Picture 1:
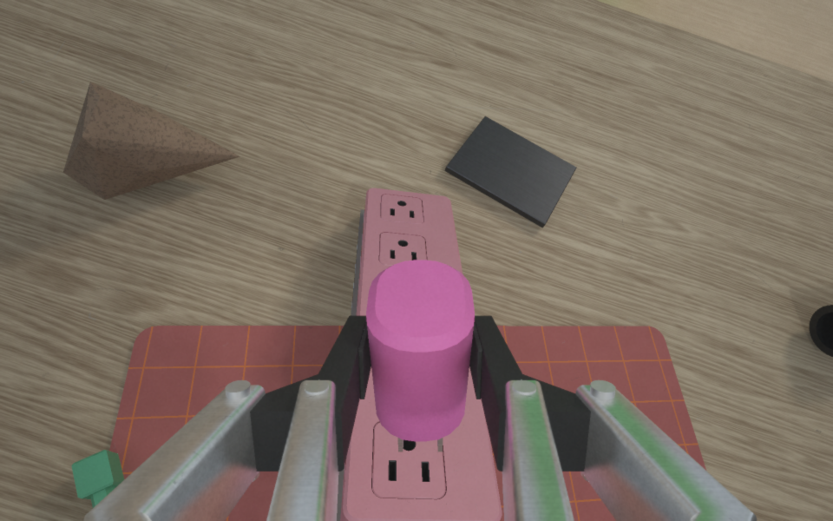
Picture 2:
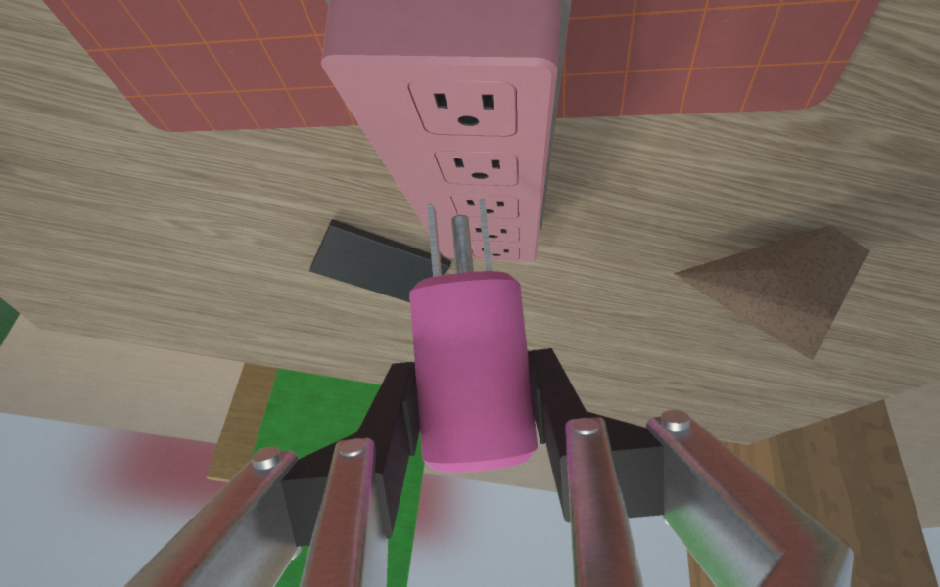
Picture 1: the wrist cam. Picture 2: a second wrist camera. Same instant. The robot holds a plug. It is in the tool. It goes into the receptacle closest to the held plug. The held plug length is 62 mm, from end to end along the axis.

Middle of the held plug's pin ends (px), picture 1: [420, 429]
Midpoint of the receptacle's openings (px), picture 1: [408, 457]
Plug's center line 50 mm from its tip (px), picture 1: [420, 328]
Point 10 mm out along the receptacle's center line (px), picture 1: [412, 445]
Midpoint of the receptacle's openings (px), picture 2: [466, 111]
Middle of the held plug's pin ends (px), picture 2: [458, 210]
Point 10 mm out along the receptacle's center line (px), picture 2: [463, 144]
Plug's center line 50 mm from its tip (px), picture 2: [476, 407]
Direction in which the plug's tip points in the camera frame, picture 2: [-0.09, -0.99, 0.14]
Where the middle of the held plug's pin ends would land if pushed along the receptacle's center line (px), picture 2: [467, 101]
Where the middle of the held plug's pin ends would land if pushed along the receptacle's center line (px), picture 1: [407, 470]
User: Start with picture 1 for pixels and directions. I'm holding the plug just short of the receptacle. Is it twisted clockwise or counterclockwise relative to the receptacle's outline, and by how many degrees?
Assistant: Clockwise, 3 degrees.
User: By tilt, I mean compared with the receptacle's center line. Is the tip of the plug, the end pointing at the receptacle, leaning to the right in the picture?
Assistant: Yes
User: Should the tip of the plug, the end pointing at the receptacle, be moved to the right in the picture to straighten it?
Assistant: No
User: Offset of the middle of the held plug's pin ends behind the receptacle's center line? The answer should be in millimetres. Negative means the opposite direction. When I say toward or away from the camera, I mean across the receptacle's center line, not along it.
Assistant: -5.1
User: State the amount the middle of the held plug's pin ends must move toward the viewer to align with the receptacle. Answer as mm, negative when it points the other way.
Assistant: -5.1
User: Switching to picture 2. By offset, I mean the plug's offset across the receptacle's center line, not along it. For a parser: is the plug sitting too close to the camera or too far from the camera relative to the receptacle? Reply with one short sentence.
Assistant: It is too close to the camera.
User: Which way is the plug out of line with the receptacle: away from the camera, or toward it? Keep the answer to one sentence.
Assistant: It is out of line toward the camera.
